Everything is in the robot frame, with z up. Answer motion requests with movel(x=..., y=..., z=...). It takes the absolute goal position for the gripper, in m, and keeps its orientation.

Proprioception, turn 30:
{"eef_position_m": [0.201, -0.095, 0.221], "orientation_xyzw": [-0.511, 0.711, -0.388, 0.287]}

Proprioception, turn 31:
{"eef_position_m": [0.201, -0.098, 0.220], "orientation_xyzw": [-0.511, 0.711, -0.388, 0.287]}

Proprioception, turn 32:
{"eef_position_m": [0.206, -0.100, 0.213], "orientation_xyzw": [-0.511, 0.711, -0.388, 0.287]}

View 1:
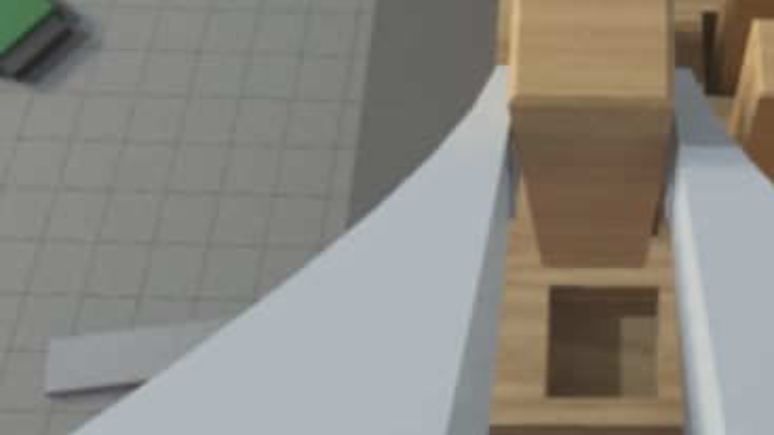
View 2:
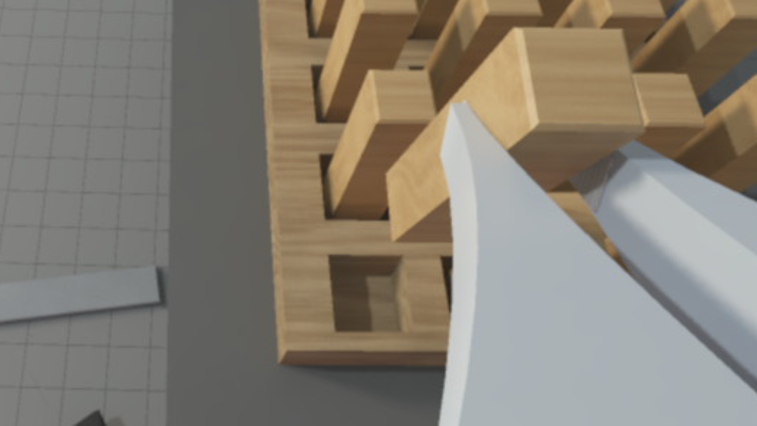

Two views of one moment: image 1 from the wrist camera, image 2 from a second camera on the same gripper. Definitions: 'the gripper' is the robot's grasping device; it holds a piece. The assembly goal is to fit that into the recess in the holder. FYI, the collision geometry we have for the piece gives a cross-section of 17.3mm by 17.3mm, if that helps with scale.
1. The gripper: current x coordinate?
0.206
